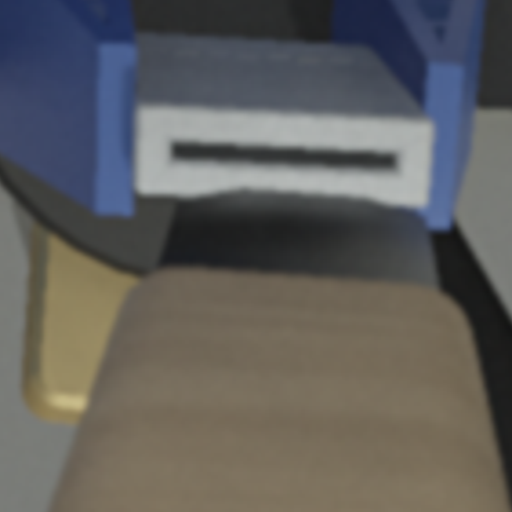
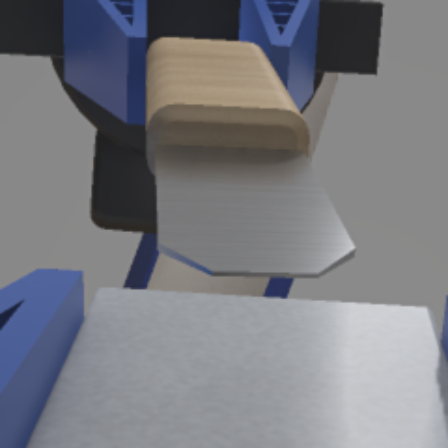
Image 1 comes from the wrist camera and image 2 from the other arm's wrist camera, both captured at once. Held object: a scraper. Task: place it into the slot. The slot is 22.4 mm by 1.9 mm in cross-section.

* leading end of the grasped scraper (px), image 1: (303,194)
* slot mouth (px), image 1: (285,156)
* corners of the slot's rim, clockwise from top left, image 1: (171,141), (399,153), (397,172), (170,160)
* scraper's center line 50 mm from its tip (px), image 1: (294,344)
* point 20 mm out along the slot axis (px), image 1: (308,202)
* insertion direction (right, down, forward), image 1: [-0.16, -0.41, 0.90]
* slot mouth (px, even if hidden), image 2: (263,340)
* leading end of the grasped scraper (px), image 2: (265,274)
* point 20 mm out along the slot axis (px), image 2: (268,265)
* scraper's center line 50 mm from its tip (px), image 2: (231,156)
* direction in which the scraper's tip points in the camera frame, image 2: [0.16, 0.41, -0.90]
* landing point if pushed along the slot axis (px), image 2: (261,343)
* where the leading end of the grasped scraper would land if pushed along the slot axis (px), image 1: (283,153)
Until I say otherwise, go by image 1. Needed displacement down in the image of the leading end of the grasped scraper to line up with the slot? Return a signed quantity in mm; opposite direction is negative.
0
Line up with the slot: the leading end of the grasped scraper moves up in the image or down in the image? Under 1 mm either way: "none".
none
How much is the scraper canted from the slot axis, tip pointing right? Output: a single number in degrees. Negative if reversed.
7
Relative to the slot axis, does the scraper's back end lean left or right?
left
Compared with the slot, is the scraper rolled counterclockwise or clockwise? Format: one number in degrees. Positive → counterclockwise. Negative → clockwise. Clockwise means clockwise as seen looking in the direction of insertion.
0
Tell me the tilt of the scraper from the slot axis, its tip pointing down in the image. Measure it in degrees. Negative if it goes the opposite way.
1
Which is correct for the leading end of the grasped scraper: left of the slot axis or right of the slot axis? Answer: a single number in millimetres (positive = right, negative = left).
0
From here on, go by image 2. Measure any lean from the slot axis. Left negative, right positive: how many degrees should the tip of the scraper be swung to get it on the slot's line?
-7°
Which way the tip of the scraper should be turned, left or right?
It should be turned to the left.
